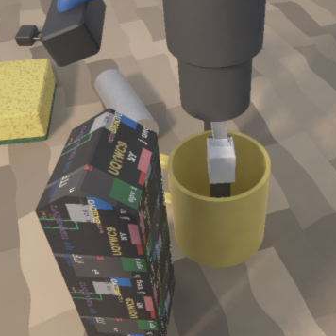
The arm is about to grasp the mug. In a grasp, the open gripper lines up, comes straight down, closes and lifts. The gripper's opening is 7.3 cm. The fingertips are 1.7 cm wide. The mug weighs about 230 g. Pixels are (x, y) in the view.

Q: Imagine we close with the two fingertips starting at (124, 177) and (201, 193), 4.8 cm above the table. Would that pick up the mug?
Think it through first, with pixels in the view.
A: Way in: clear.
The fingers overlap it by 4.0 cm from their tips.
Width at the pads: 3.1 cm
Once gripped, the pads press on it head-on.
Weight: about 230 g
Center of mass: (213, 202), 4.4 cm horizontally from the middle of where it's gripped
The pads can hold that.
Answer: Yes
